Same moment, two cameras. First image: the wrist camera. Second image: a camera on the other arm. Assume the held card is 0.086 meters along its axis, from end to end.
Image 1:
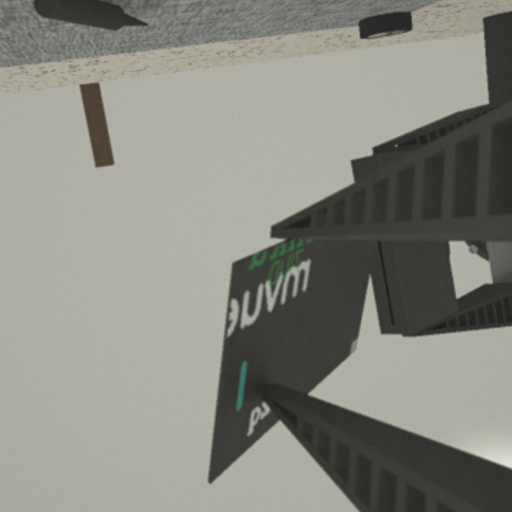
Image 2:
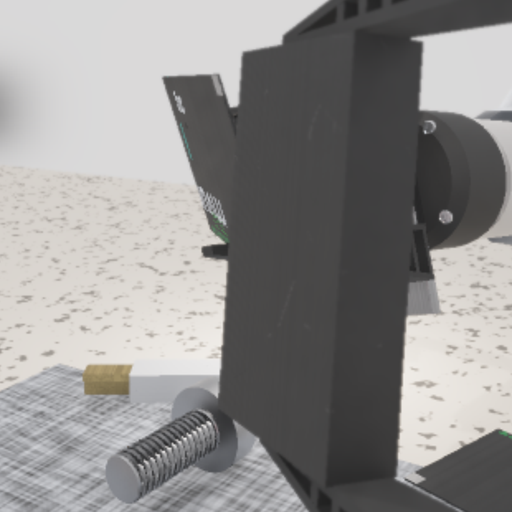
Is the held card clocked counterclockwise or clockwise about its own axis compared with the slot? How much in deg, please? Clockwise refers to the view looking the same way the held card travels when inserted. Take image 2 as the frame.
23 degrees clockwise
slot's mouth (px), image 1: (380, 254)
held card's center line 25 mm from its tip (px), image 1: (337, 298)
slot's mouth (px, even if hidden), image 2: (259, 213)
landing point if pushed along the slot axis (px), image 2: (310, 194)
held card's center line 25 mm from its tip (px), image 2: (228, 174)
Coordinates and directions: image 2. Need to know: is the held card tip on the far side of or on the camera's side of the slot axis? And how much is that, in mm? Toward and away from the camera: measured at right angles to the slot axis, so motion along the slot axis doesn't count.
10.6 mm to the far side
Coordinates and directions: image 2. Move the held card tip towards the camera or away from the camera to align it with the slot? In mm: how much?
10.6 mm towards
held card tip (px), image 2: (252, 186)
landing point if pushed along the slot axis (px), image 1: (408, 263)
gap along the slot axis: 25.4 mm
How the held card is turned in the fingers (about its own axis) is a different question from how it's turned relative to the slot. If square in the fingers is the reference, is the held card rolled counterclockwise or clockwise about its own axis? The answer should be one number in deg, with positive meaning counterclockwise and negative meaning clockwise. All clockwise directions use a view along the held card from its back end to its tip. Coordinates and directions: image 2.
-13
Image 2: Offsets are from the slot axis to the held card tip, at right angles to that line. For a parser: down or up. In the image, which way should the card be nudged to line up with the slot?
down
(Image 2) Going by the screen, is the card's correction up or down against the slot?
The correction is down on the screen.
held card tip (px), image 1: (368, 277)
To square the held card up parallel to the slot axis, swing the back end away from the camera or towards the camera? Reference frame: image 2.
towards
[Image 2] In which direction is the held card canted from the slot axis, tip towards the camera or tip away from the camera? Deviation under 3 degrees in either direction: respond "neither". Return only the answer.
towards
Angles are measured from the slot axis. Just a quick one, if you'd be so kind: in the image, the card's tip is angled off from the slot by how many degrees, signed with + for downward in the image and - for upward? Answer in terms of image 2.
+5°
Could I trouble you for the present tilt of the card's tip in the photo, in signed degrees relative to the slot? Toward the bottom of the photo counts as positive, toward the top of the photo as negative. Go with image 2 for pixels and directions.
+5°
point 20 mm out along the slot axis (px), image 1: (349, 264)
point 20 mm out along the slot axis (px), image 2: (217, 204)
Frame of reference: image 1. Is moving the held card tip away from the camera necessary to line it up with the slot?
yes
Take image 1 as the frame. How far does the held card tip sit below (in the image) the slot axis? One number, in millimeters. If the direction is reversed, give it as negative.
6.3
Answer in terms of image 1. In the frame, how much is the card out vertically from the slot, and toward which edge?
6.3 mm, toward the bottom edge
